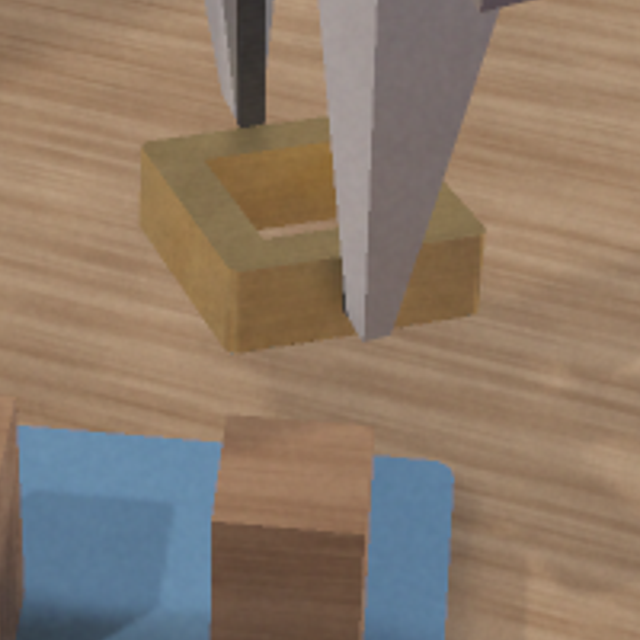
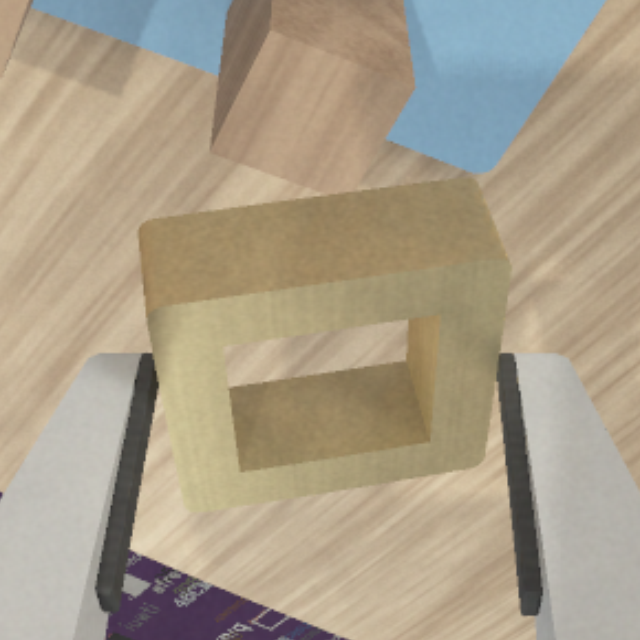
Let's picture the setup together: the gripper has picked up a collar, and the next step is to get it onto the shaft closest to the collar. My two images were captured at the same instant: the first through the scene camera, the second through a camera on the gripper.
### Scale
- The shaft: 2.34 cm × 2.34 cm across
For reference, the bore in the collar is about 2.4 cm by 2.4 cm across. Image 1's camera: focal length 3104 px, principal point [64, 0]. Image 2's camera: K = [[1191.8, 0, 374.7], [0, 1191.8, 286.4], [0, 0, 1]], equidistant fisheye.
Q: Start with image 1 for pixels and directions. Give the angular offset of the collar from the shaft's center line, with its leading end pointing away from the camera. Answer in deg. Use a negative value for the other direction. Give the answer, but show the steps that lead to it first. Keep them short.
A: If it were straight, the collar would be seen about 49° from end-on
It's seen about 59° from end-on
Its tail end leans 59 - 49 = 10° further from the camera, so its leading end points nearer to the camera
So: -10
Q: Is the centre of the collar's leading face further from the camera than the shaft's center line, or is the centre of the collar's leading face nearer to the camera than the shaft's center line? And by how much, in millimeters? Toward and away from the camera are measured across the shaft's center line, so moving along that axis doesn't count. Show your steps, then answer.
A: Image 1: leading end at [304, 267], shaft at [294, 472]
Image 2: leading end at [314, 312], shaft at [310, 120]
Let g be the gap along the axis, d the offset away from image 1's camera, and s the offset to the right in image 1
s ≈ 0.7 mm
In image 1 it looks 30.0 mm out along the axis: 0.71 g + 0.71 d = 30.0
In image 2 it looks 0.3 mm across the axis (right is positive): 0.93 d - 0.36 s = 0.3
Solving: g = 41.7 mm, d = 0.6 mm
So: Further, 0.6 mm
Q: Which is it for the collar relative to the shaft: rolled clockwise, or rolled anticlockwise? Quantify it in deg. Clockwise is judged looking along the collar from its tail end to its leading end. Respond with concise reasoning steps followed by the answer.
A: Across its leading end, its midline runs from [179, 286] to [426, 248]
Matched to the shaft, that would run from [172, 255] to [438, 279]
So it's rolled about 26° anticlockwise
So: Anticlockwise, 26°
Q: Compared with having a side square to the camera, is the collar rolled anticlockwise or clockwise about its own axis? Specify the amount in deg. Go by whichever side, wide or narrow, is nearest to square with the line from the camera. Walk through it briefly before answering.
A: Across its leading end, its midline runs from [179, 286] to [426, 248]
Square to the camera, that would run from [171, 258] to [438, 276]
So it's rolled about 24° anticlockwise
So: Anticlockwise, 24°
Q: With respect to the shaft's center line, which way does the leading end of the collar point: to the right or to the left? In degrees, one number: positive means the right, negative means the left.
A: -2
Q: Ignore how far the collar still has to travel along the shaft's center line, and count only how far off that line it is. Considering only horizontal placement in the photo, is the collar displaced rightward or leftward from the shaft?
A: It's displaced rightward.
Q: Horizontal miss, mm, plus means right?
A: 0.7 mm
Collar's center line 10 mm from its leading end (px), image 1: [308, 208]
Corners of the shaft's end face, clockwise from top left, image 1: [226, 413], [374, 426], [365, 534], [211, 521]
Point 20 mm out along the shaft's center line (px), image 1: [297, 378]
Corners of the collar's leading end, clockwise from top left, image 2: [135, 219], [479, 173], [458, 387], [175, 430]
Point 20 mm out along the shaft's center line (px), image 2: [310, 200]
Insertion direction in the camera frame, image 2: [-0.05, -0.66, 0.75]
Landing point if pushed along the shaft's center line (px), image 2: [312, 124]
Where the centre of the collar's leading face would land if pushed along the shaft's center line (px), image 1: [298, 470]
